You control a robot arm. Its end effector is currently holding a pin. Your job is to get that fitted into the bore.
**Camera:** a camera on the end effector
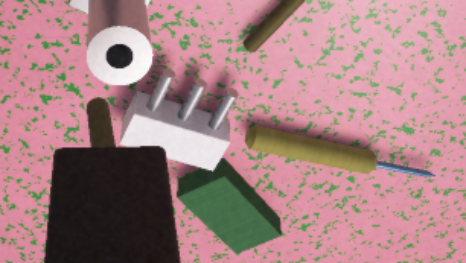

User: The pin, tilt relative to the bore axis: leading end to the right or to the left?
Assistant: left
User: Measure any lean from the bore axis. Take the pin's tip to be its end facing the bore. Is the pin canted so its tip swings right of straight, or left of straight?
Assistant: Left
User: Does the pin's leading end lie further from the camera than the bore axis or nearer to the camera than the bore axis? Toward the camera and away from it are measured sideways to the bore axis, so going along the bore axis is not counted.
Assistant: further
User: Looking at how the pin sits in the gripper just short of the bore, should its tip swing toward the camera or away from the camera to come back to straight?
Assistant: Its tip should swing 2° toward the camera.
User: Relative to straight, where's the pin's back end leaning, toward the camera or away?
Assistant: It's leaning toward the camera.
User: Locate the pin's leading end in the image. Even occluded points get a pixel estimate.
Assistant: [97, 106]
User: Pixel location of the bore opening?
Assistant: [119, 56]
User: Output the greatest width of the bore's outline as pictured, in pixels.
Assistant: 28 px
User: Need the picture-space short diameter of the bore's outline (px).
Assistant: 25 px
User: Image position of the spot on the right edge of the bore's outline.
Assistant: [133, 56]
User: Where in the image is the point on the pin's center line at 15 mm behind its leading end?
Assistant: [101, 135]
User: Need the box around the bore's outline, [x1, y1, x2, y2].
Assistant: [105, 43, 133, 68]
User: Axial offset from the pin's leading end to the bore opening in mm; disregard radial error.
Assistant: 20.2 mm
